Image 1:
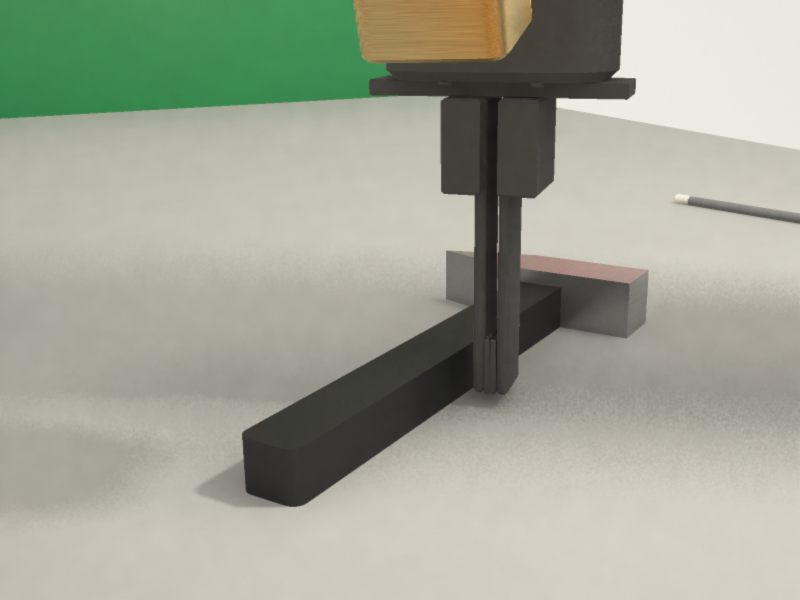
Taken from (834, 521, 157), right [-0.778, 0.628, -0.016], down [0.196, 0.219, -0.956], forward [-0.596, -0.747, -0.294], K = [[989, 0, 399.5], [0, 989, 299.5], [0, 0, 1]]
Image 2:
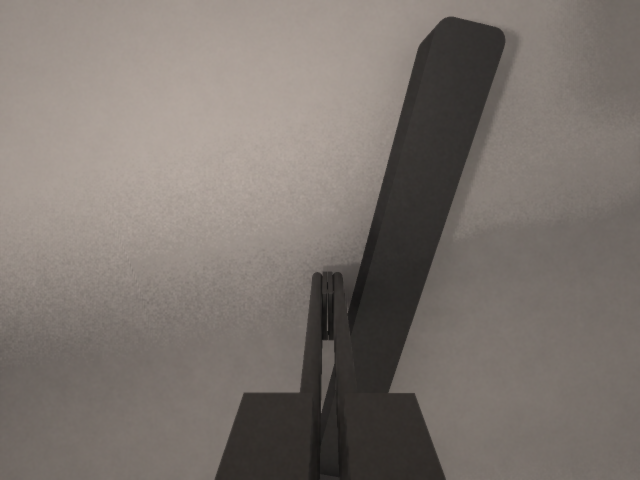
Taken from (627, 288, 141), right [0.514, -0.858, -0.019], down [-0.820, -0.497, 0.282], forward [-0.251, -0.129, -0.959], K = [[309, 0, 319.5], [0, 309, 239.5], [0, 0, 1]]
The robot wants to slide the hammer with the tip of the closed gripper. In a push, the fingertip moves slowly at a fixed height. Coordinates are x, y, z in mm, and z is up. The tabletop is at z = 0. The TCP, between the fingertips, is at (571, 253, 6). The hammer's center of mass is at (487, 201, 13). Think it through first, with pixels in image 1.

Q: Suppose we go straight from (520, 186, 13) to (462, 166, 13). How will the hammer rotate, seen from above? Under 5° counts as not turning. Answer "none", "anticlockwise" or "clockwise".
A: Center of mass: (543, 299)
Path: (474, 306) to (528, 276)
Looking along the push, its line passes 25 mm left of the center of mass.
Pushing on the left turns it clockwise.
Answer: clockwise
